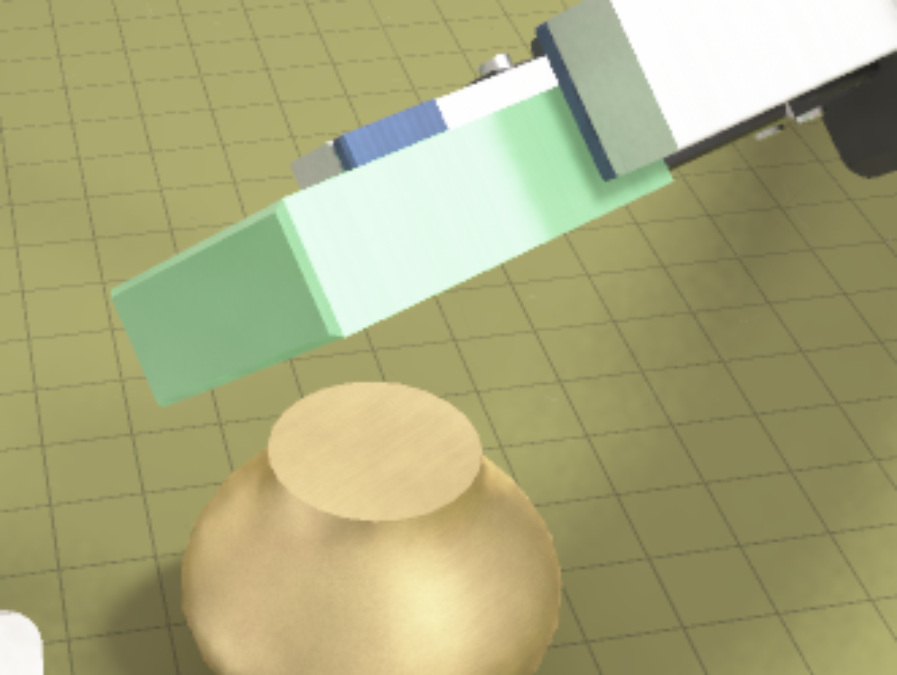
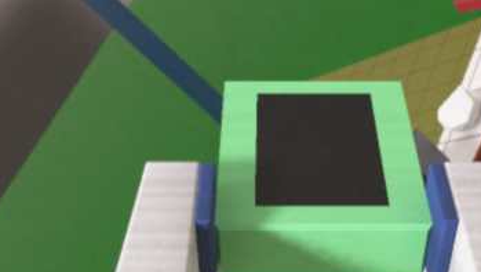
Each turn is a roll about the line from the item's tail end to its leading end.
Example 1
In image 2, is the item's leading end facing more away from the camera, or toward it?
Away

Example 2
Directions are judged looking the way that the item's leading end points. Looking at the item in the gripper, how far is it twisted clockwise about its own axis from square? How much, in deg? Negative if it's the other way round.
0

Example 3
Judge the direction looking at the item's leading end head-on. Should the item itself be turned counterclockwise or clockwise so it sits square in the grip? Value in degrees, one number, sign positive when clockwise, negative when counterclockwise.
0
